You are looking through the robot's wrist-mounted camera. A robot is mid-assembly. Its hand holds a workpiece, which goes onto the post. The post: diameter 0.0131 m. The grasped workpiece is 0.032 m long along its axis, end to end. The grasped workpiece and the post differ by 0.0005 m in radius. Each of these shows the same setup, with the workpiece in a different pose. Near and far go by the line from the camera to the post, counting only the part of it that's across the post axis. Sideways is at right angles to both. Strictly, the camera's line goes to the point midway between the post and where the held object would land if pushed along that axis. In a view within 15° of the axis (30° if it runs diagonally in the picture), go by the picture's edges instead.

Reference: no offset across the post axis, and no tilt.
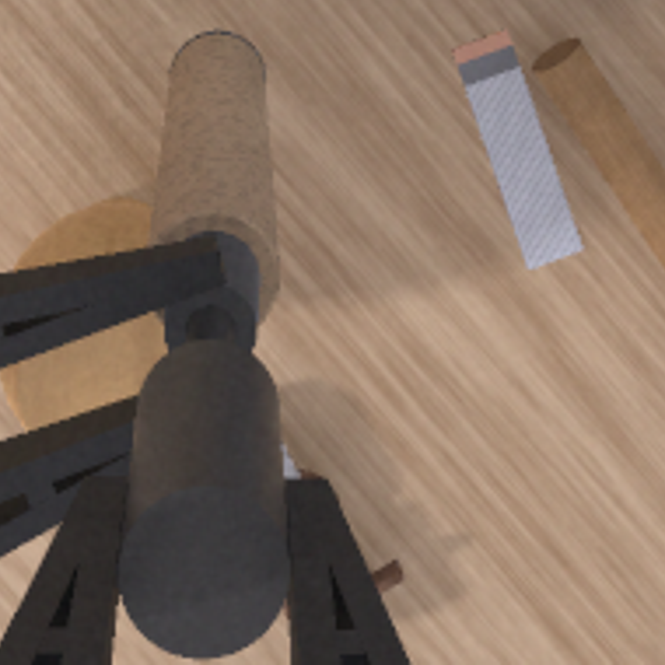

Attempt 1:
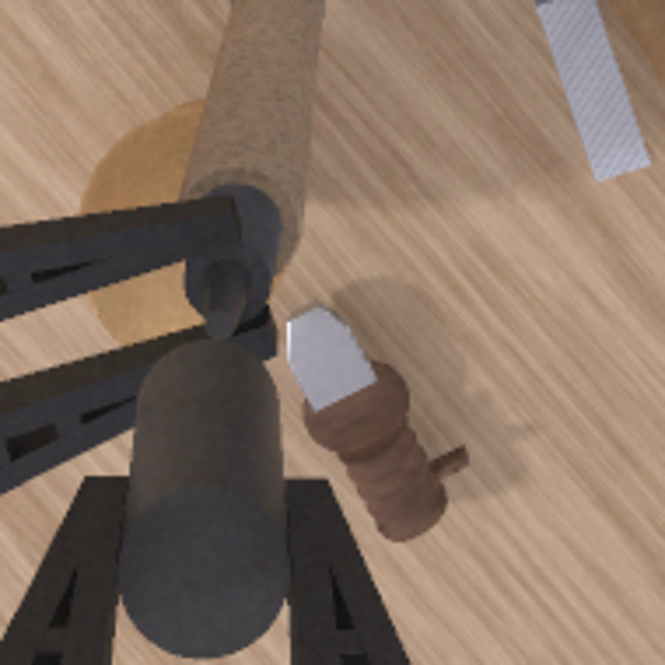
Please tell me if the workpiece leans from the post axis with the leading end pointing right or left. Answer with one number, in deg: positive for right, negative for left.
-4

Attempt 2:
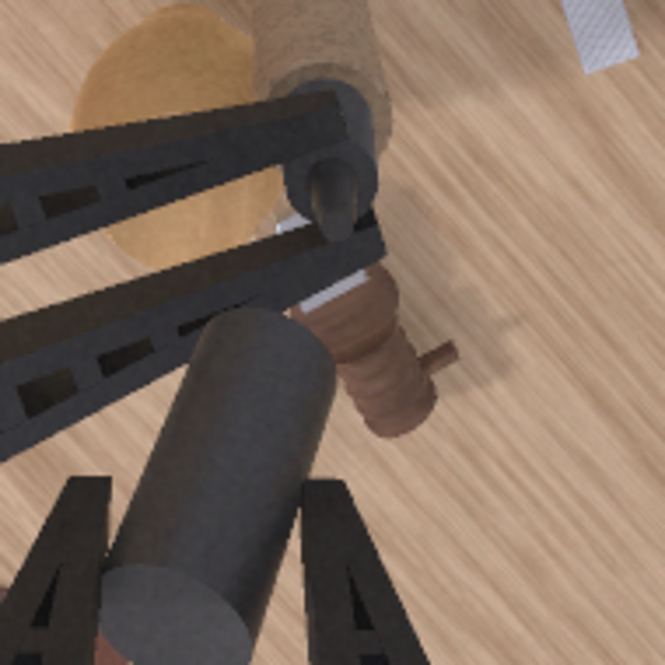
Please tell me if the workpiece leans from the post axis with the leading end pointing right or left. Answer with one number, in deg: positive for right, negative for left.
19

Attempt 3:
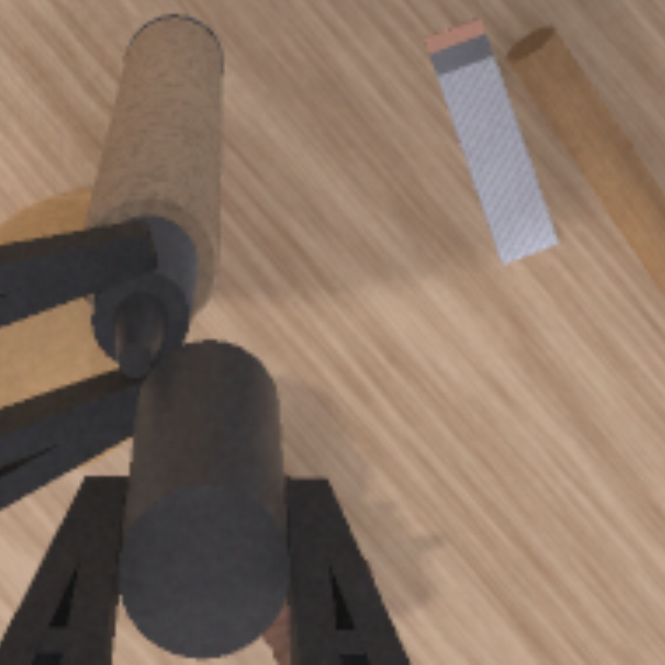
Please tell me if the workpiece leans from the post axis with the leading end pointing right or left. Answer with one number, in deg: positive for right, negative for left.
0

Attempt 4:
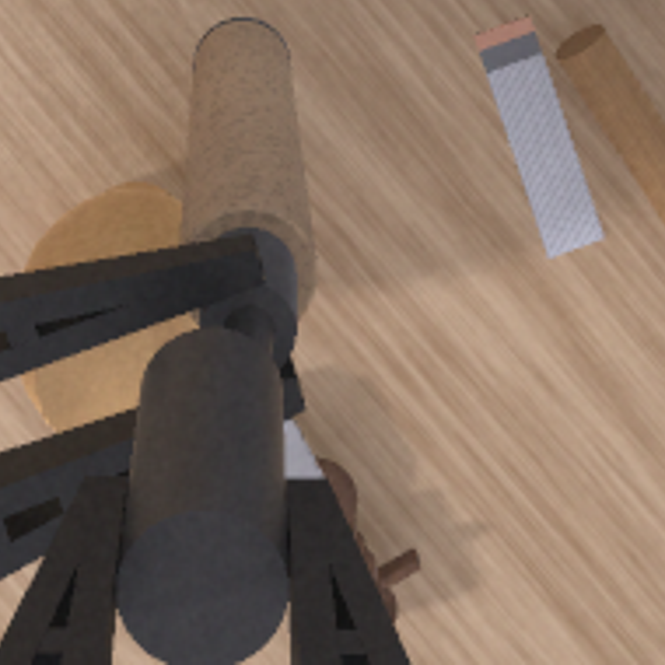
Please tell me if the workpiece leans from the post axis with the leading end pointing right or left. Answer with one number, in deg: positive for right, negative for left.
1

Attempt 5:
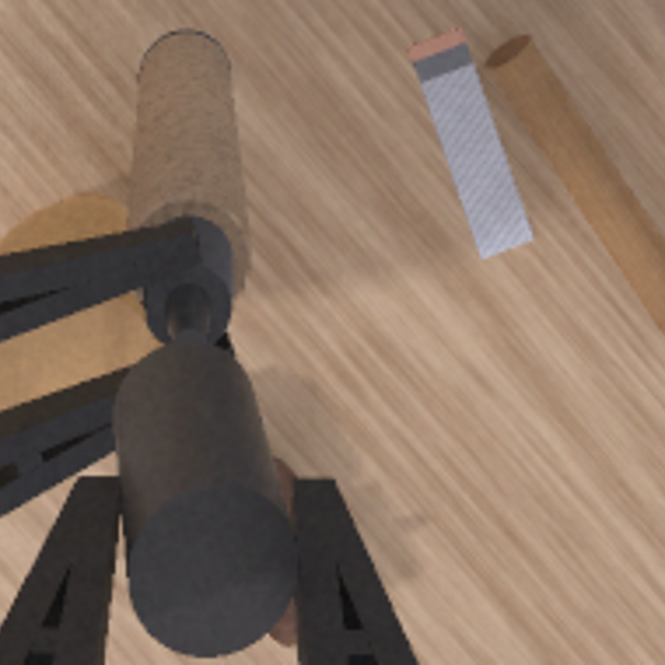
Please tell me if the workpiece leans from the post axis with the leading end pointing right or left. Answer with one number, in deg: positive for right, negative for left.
-5

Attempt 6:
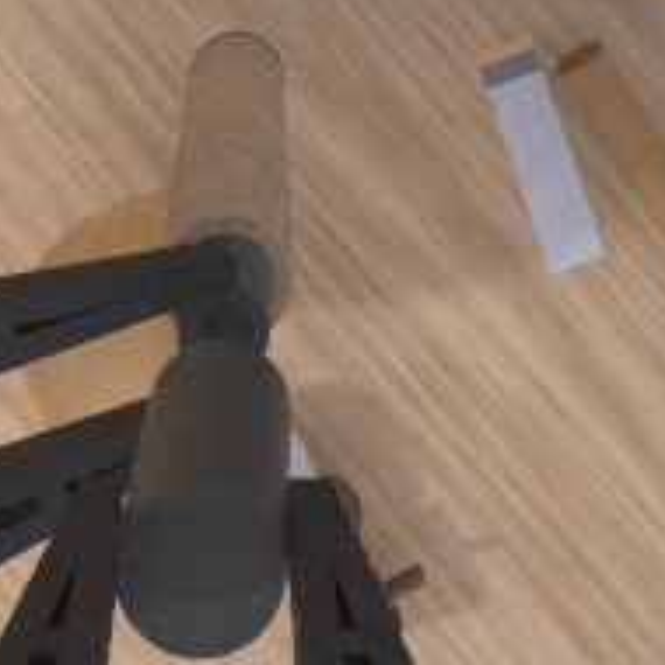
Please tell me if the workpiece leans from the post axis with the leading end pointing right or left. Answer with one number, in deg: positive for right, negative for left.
2

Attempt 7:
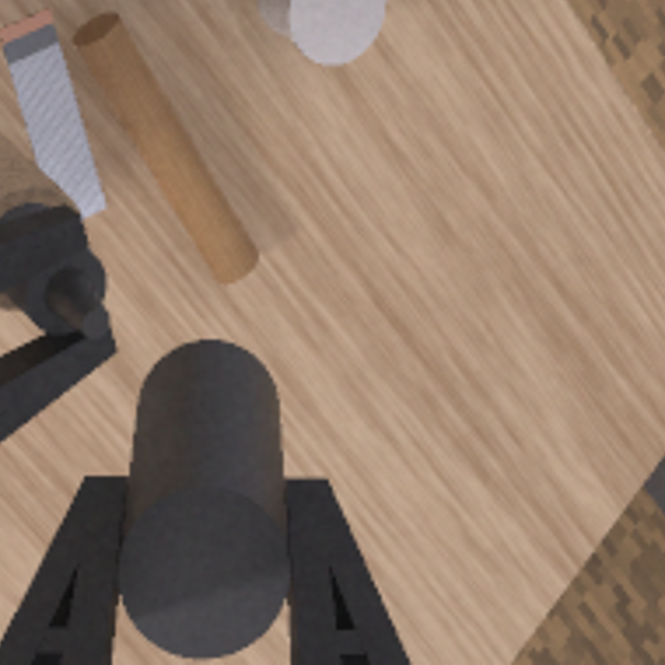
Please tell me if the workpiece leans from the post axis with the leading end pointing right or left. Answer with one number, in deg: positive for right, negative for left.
19
